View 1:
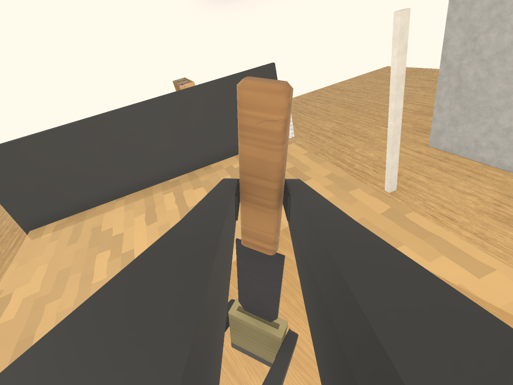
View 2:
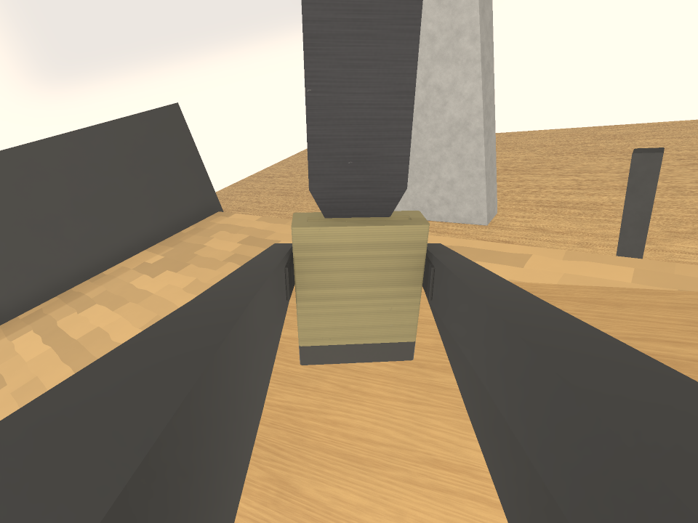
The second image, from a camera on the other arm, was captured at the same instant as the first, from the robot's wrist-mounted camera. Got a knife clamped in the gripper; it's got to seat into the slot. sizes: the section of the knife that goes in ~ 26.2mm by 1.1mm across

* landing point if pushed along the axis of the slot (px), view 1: (257, 316)
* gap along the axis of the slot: 0.2 mm
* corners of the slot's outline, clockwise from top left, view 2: (307, 217), (409, 215), (411, 219), (306, 221)
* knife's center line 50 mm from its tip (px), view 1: (259, 264)
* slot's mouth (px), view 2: (359, 218)
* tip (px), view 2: (357, 217)
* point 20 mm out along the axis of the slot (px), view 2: (361, 142)
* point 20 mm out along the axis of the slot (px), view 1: (258, 299)
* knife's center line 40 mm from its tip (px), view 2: (361, 49)
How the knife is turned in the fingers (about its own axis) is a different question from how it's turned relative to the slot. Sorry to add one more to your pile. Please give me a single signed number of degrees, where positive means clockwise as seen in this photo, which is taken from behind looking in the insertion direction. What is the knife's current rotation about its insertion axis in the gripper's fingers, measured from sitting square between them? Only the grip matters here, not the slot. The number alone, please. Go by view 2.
26
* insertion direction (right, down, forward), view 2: [-0.01, 0.89, 0.46]
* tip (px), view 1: (257, 316)
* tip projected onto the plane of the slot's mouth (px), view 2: (357, 217)
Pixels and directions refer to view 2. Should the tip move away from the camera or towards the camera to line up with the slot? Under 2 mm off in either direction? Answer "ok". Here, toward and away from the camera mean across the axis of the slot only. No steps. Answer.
ok
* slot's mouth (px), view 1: (257, 317)
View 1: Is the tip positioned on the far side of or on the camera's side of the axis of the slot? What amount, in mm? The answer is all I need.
far side, 0.7 mm
